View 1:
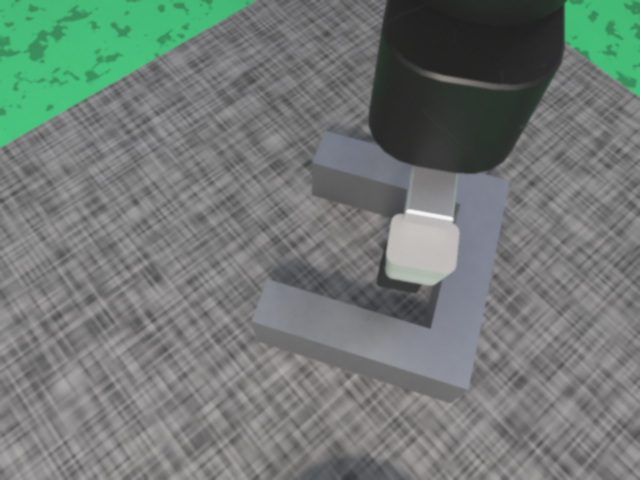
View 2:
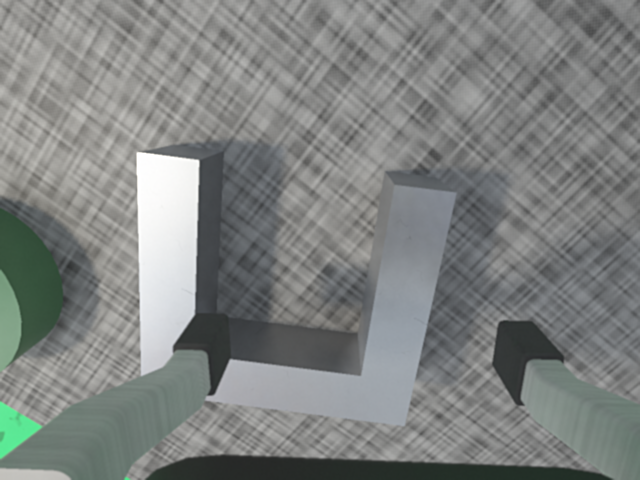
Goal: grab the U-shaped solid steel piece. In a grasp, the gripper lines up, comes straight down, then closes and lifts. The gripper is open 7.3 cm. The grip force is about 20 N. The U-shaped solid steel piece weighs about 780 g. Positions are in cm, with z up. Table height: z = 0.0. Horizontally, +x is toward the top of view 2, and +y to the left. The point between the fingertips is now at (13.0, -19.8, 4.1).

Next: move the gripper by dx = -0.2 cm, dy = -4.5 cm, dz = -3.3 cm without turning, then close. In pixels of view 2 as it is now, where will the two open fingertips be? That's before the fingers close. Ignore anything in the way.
(379, 295) and (591, 299)

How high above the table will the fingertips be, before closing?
0.7 cm

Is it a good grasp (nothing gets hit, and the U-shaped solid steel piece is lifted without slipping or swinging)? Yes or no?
No

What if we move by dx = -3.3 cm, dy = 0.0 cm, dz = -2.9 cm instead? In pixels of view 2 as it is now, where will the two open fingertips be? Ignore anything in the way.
(255, 374) and (454, 380)

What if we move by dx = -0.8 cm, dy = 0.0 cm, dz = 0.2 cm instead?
(230, 365) and (493, 372)

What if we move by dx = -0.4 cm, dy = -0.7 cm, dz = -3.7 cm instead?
(274, 294) and (475, 299)

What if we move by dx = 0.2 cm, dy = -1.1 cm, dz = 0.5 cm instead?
(264, 339) and (542, 346)

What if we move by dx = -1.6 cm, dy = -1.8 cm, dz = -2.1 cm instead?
(301, 348) and (521, 354)
